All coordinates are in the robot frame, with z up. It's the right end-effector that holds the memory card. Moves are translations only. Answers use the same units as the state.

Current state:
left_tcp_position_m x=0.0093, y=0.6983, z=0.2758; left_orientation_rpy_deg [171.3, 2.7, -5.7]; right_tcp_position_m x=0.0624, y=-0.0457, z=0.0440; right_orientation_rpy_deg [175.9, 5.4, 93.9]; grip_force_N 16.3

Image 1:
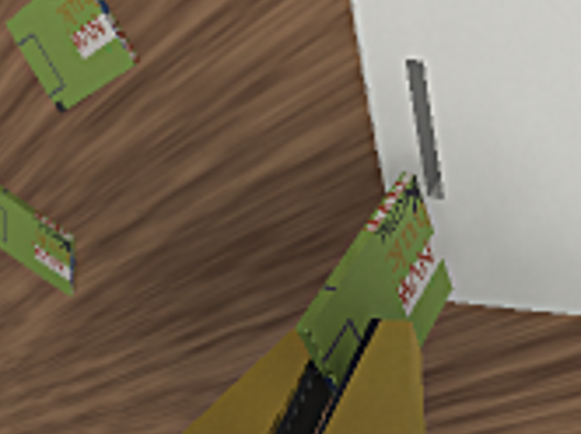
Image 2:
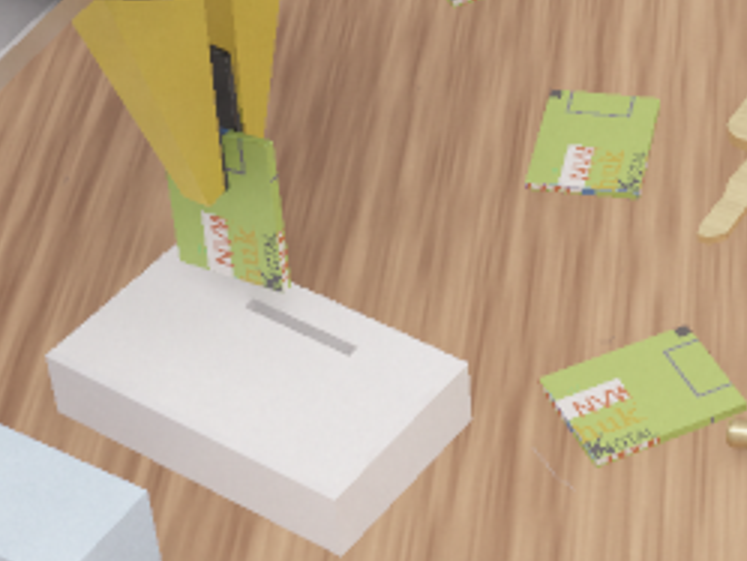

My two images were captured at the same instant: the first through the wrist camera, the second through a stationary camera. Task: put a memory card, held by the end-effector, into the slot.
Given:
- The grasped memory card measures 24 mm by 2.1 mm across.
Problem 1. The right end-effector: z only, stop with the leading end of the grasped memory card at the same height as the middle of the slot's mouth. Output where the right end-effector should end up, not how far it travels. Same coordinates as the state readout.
x=0.0624, y=-0.0457, z=0.0368

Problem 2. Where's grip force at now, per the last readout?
16.3 N
